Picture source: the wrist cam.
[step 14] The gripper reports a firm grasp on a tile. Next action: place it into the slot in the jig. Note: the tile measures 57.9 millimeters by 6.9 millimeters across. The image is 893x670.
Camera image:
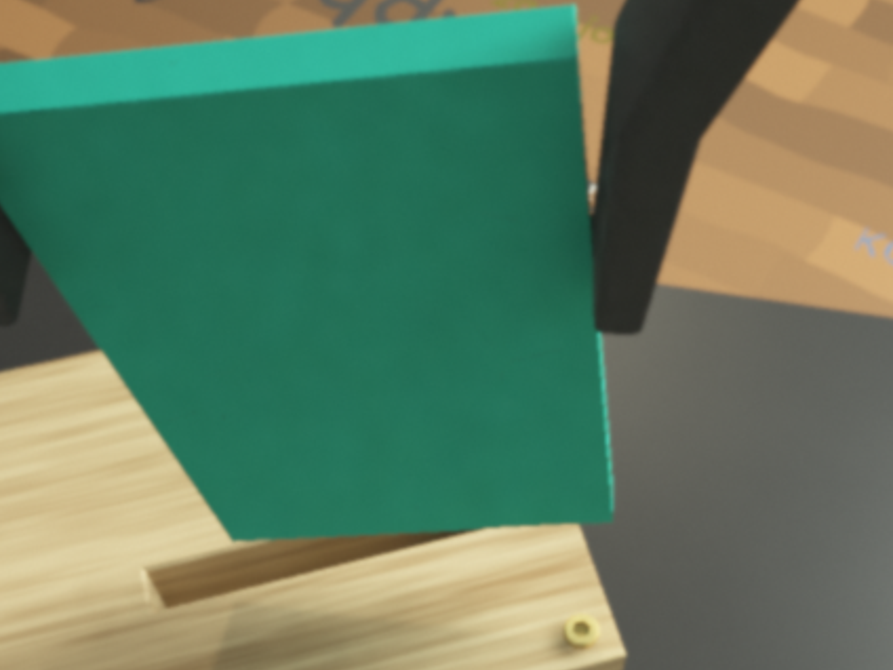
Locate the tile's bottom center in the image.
(420, 513)

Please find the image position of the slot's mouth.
(328, 545)

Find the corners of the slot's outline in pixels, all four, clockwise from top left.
(144, 570), (496, 483), (508, 521), (151, 611)

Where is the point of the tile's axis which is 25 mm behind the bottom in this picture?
(385, 420)

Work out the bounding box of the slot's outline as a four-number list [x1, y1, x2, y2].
[144, 483, 508, 611]

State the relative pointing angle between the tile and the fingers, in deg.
8

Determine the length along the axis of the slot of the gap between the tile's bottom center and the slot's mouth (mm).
13.7

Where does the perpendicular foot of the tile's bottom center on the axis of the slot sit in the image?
(316, 501)

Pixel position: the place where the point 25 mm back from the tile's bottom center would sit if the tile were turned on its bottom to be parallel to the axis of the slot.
(407, 415)

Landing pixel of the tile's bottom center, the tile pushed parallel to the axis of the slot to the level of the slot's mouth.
(425, 557)

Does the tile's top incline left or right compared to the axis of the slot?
Left

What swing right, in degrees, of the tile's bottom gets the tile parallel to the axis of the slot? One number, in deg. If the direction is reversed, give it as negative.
-7

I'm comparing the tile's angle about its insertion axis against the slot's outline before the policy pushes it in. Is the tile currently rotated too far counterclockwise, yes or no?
No.

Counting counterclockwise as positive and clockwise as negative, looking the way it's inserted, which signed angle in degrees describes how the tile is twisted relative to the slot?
-16°

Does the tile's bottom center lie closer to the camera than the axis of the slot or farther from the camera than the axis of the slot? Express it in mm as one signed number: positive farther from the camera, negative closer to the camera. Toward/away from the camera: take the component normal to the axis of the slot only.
-5.6
